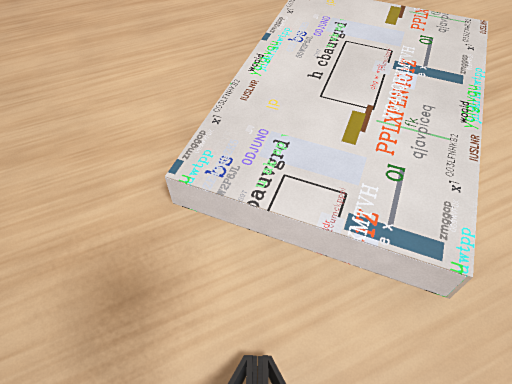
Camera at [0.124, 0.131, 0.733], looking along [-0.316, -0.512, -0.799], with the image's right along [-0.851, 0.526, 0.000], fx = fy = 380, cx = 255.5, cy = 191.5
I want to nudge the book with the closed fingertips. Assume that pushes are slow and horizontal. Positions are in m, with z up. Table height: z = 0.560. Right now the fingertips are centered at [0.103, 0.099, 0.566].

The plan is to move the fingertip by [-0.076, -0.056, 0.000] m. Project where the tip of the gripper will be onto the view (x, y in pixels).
[320, 191]

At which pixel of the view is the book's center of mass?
[353, 99]

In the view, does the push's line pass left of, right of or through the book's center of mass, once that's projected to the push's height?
Through it

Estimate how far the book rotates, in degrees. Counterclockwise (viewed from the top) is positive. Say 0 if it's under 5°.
0
